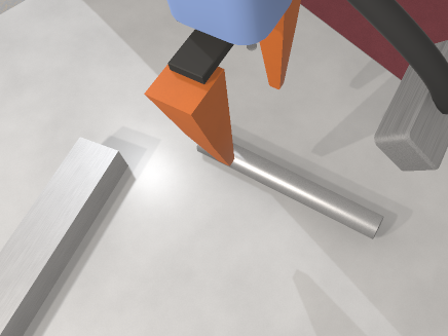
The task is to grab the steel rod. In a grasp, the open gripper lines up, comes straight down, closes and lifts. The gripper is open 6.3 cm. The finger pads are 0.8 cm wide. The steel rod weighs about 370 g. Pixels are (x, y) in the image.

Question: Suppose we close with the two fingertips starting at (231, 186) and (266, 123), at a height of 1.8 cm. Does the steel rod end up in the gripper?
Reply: No.
